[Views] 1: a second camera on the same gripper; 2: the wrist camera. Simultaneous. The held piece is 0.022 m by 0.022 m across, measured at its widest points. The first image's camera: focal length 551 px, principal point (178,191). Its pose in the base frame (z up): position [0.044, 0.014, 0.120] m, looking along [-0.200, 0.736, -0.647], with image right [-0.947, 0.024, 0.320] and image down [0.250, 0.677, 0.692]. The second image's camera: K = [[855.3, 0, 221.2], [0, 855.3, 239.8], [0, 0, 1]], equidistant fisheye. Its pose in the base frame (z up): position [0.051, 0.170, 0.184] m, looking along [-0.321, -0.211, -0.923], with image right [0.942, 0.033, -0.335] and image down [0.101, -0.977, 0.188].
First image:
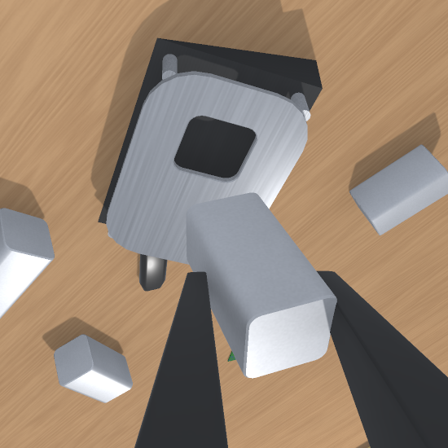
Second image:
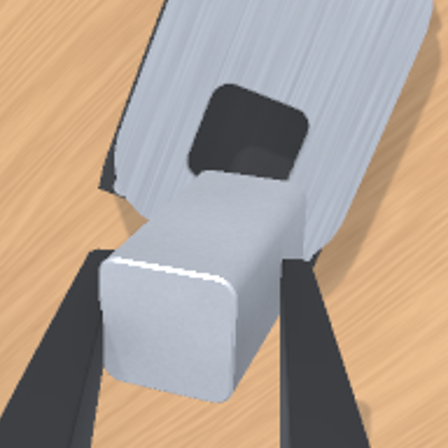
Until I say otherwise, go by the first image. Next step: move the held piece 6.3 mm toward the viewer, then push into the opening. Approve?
Not yet. That move goes the wrong way. Swing the held piece's rear end 18 deg to the left and 4 deg away from the viewer, pivoting on its tip. Turn it 19 deg clockwise, as seen from its rear end. Move the held piece 6.3 mm away from the viewer. Then push it straight in.
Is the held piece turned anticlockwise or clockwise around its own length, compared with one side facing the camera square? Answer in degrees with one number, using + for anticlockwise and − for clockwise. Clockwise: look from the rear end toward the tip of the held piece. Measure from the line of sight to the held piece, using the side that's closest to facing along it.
-25
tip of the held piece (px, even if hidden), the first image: (222,228)
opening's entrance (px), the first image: (214,150)
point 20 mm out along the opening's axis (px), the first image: (217,186)
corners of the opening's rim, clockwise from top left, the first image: (192,113), (260,132), (233,184), (170,168)
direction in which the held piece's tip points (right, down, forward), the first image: [-0.30, -0.54, 0.78]
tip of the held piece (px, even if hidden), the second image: (249,228)
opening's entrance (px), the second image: (247,144)
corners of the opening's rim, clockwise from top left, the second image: (218,78), (315,116), (276,209), (181,173)
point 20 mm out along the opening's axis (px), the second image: (248,164)
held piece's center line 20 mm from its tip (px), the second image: (214,272)
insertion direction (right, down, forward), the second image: [0.02, -0.32, 0.95]
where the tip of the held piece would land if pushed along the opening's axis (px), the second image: (248,170)
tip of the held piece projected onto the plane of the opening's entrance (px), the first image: (214,136)
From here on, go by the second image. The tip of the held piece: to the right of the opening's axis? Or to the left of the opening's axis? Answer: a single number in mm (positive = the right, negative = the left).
+0.1
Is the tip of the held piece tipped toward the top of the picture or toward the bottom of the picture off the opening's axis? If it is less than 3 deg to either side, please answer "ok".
up
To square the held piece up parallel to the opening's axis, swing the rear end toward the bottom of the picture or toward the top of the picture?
up
